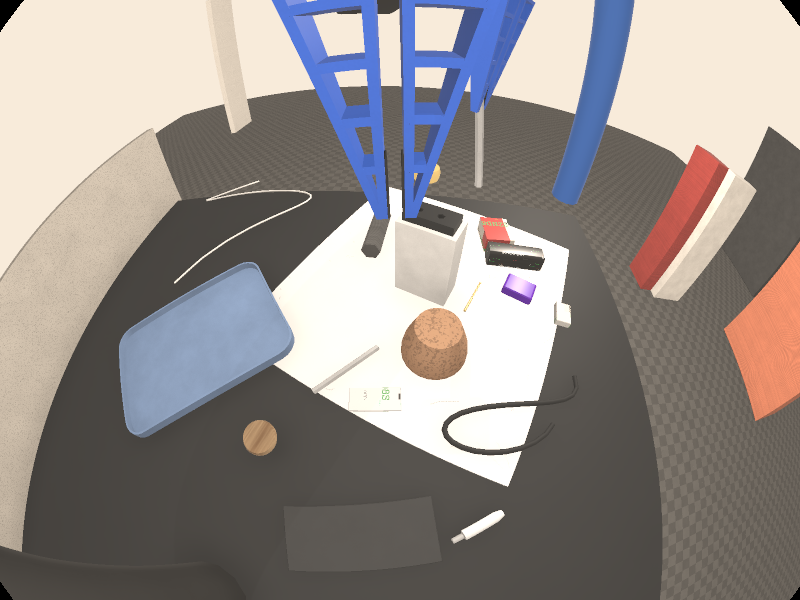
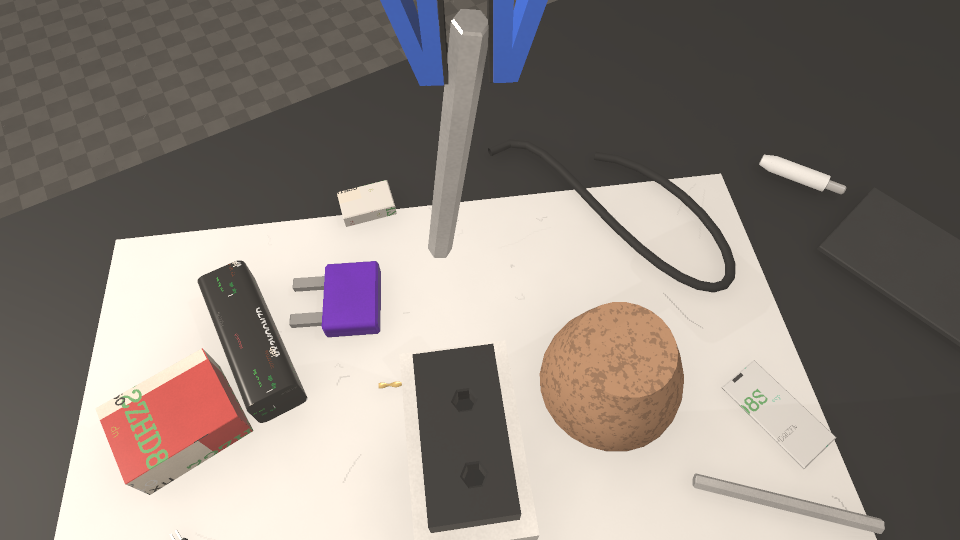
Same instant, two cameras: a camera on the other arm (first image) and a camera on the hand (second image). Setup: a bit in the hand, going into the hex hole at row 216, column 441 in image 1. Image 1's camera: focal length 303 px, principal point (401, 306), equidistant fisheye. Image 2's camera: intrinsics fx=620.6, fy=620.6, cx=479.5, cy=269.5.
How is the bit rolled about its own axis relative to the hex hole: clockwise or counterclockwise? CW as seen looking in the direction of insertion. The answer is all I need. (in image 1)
Clockwise
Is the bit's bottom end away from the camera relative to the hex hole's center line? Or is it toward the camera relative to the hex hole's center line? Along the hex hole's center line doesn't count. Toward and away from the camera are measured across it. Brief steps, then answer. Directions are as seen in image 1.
Image 1: leading end at (478, 186), hex hole at (441, 216)
Image 2: leading end at (439, 249), hex hole at (464, 400)
Let g be the gap along the axis, d the offset away from image 1's camera, and s the offset to the right in image 1
s ≈ 29.4 mm
In image 1 it looks 31.6 mm out along the axis: 0.82 g + 0.57 d - 0.03 s = 31.6
In image 2 it looks -3.3 mm across the axis (right is positive): -0.96 d - 0.29 s = -3.3
Solving: g = 43.4 mm, d = -5.4 mm
Answer: Toward
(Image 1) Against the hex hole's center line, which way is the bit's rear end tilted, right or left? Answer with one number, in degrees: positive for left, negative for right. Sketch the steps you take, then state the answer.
Leading end at (478, 186)
50 mm back along its center line: (479, 134)
If it were straight, that would be at (488, 133)
The difference has a component of 8.8 px left
At about 1.29 px/mm, that's 8.8 / 1.29 = 6.8 mm
Its rear end leans asin(6.8 / 50) = 8° that way, so its leading end points right
Answer: 8
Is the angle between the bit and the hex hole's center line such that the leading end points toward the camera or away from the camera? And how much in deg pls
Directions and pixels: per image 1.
Away, 5°
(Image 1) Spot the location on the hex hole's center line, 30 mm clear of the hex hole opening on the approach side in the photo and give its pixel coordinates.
(444, 190)
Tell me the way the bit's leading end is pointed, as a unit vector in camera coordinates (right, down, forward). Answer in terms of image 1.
[0.14, 0.56, 0.82]
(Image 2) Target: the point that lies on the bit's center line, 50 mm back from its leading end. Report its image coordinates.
(454, 141)
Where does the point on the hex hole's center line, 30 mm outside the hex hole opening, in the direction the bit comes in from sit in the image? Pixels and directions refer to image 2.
(461, 363)
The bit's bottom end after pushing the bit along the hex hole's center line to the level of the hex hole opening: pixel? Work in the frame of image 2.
(447, 317)
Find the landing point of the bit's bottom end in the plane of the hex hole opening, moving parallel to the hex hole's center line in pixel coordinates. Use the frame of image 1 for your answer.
(470, 225)
